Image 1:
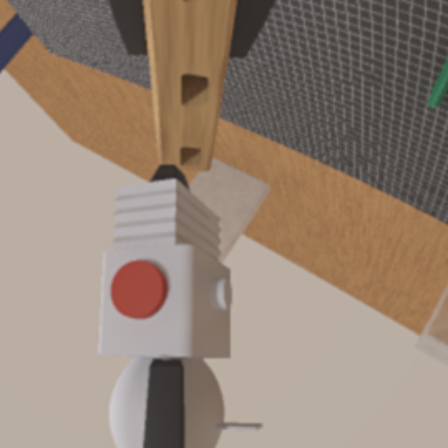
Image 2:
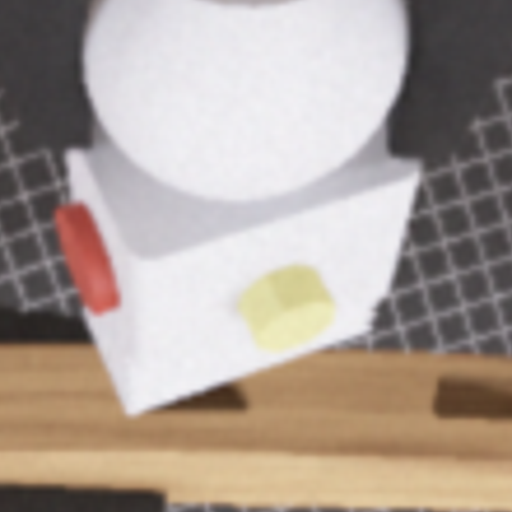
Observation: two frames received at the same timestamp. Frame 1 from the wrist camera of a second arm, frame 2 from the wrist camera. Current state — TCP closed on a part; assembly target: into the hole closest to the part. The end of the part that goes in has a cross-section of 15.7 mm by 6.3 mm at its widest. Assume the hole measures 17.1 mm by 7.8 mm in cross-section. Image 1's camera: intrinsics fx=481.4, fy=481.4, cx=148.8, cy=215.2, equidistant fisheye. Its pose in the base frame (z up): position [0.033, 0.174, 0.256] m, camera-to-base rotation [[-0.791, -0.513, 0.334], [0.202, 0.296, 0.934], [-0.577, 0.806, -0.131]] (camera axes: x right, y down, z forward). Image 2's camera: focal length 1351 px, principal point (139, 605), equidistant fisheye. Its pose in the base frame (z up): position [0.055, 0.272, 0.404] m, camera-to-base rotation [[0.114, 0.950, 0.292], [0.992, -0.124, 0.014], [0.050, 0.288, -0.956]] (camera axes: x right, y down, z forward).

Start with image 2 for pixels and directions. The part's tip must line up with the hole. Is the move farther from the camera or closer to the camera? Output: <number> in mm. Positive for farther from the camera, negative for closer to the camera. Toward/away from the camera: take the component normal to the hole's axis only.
+6
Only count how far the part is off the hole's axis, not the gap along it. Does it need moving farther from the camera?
Yes.
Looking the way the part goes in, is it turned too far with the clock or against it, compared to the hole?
Against it
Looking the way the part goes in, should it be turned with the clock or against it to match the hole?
With it
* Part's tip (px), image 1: (172, 170)
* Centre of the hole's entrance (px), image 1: (195, 90)
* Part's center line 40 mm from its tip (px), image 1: (170, 323)
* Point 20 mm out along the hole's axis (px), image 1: (195, 156)
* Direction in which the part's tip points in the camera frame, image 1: [0.03, -0.95, 0.30]
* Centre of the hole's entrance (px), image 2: (191, 388)
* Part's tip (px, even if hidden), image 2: (224, 354)
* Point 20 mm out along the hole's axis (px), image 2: (193, 322)
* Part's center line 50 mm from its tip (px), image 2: (241, 122)
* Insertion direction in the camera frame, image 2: [0.02, 0.30, 0.95]
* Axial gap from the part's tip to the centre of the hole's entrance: 22 mm
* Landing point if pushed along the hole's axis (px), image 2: (219, 424)
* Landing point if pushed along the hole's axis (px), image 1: (173, 98)
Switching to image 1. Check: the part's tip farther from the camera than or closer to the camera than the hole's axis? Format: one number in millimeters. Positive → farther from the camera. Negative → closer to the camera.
+4
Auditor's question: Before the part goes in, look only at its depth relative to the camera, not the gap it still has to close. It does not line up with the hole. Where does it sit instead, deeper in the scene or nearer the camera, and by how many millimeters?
Deeper in the scene, 4 mm
